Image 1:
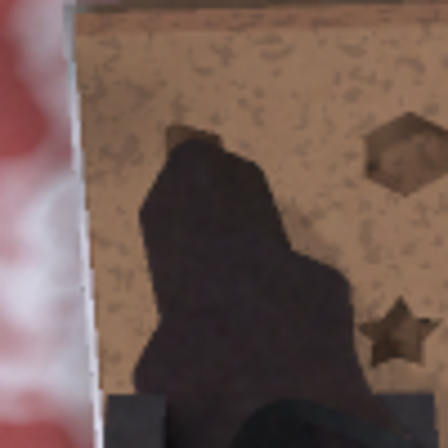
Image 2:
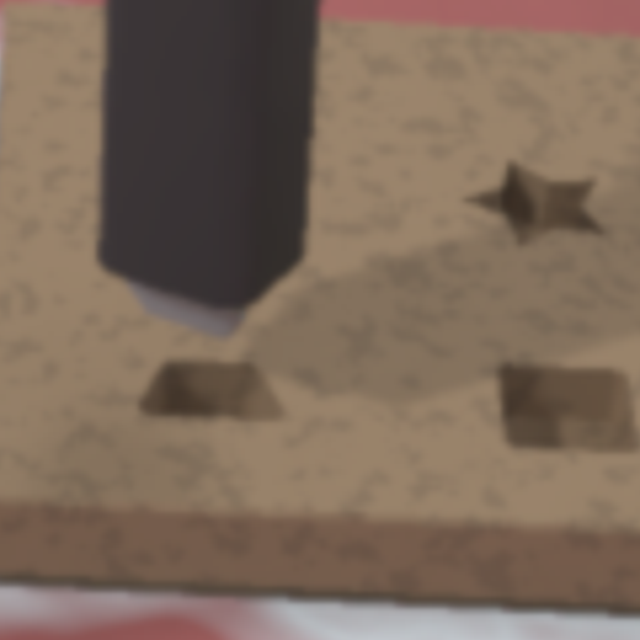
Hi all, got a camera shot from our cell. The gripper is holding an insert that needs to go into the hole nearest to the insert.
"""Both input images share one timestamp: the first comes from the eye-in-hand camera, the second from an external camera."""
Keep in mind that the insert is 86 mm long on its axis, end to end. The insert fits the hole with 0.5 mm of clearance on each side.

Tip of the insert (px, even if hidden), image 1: [197, 179]
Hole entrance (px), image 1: [195, 162]
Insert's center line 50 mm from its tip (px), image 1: [264, 416]
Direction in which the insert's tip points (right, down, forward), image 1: [-0.16, -0.50, 0.85]
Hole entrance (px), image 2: [211, 389]
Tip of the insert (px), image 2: [199, 313]
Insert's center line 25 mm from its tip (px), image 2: [212, 14]
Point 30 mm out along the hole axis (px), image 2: [243, 57]
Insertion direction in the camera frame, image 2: [-0.07, 0.82, 0.57]
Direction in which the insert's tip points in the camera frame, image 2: [-0.03, 0.87, 0.50]
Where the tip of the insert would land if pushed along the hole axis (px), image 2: [192, 388]
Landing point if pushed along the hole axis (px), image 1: [194, 152]

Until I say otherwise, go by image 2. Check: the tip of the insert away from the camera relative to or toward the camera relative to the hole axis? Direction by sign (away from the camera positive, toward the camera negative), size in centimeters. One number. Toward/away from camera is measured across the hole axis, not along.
0.0

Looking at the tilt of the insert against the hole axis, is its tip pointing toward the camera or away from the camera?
Toward

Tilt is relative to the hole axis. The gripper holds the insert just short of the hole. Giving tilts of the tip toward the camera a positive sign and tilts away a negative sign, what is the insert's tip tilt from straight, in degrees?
+5°

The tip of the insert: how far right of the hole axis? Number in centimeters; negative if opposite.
-0.1

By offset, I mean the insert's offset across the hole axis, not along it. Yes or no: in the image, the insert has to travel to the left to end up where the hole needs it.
No

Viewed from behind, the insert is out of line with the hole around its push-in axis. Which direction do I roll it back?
Counterclockwise

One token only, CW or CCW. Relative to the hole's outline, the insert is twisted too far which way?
CW

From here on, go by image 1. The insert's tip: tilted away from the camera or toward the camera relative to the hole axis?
Away

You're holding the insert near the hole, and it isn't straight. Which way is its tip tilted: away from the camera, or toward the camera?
away
